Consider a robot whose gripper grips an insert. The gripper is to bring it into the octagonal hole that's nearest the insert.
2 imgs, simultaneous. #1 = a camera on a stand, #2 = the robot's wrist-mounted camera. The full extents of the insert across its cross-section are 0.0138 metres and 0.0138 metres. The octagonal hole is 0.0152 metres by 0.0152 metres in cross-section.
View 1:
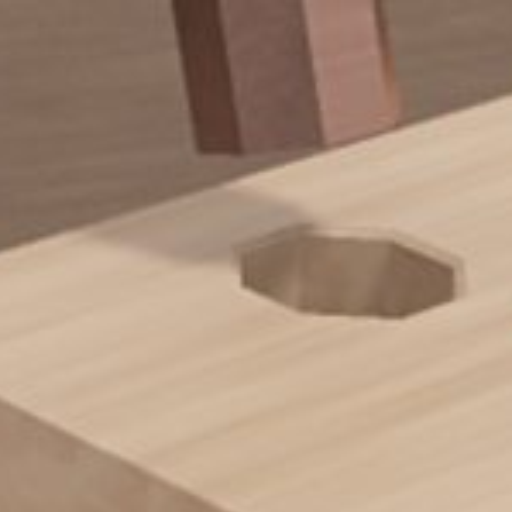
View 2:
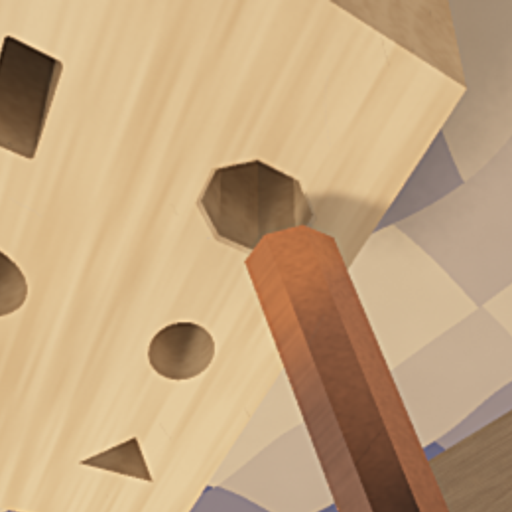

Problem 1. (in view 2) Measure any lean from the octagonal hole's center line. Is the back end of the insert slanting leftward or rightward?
It slants rightward.

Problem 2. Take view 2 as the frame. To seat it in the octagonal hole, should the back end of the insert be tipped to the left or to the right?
left

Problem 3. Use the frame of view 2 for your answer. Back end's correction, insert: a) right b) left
b

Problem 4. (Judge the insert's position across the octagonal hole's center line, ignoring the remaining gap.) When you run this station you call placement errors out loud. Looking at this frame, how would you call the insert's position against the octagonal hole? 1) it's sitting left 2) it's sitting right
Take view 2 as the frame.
2

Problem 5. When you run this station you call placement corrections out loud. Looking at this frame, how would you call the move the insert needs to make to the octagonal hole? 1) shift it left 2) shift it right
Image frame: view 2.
1

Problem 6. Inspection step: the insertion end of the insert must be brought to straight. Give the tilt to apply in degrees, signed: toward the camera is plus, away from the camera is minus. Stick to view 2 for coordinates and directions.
-7°

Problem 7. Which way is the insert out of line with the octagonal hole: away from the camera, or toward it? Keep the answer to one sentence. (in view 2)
It is out of line away from the camera.

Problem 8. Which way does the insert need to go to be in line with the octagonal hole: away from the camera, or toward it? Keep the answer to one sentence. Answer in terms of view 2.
It needs to go toward the camera.

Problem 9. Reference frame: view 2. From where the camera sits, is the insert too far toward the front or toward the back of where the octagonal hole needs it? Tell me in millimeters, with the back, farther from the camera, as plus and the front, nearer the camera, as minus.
+2 mm
